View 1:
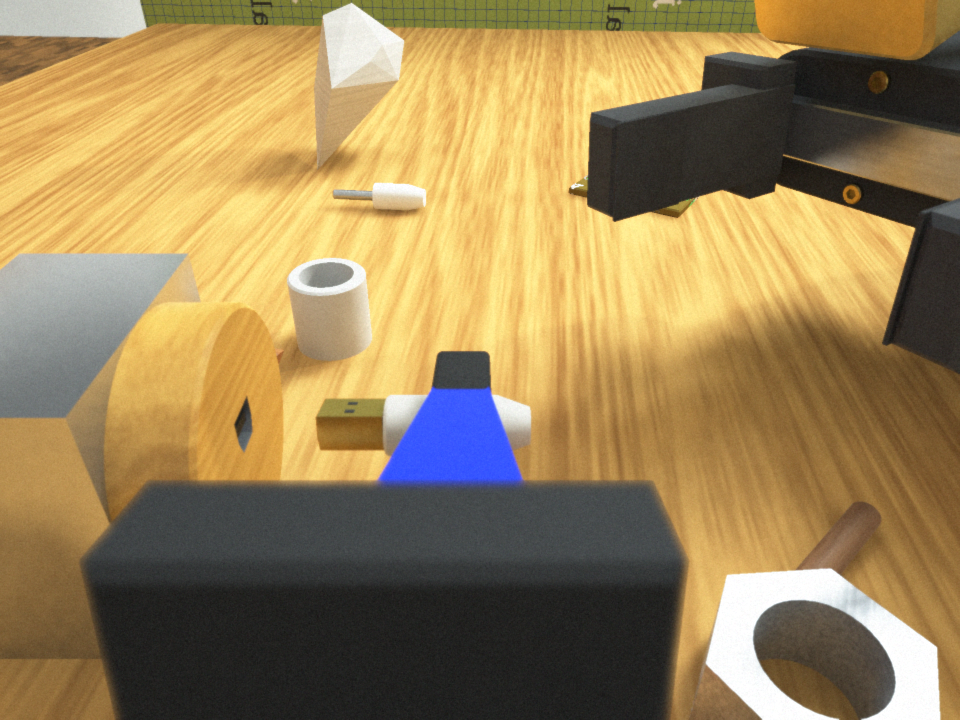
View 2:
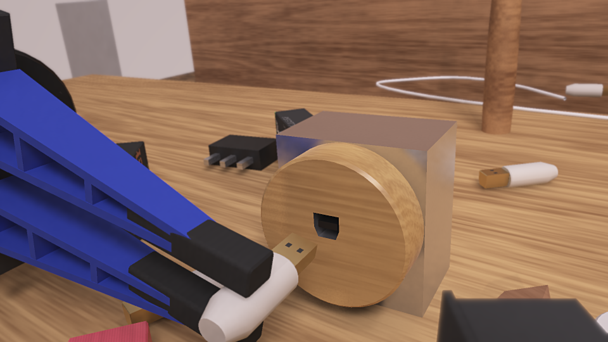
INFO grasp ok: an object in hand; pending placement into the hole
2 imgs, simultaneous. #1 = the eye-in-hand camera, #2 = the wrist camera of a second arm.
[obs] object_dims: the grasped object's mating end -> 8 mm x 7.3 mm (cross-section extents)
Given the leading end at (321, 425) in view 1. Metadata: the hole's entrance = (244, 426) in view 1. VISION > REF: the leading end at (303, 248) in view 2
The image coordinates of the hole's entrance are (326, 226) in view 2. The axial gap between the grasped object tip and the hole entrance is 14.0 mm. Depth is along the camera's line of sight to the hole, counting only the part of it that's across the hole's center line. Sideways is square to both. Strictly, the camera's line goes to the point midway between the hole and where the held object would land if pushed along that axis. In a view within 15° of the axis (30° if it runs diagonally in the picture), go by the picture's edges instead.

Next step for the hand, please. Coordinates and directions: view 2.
Twist the object 14.3° counterclockwise, as seen from its rear end. Then slide it straight in.
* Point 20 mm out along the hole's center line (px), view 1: (353, 426)
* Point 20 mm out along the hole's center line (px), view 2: (291, 259)
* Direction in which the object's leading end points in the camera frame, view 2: [0.50, -0.34, 0.80]
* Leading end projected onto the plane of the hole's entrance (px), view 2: (327, 226)
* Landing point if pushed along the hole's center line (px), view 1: (244, 425)
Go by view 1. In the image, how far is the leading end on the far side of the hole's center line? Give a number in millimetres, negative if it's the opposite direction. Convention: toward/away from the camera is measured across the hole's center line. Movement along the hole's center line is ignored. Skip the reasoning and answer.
0
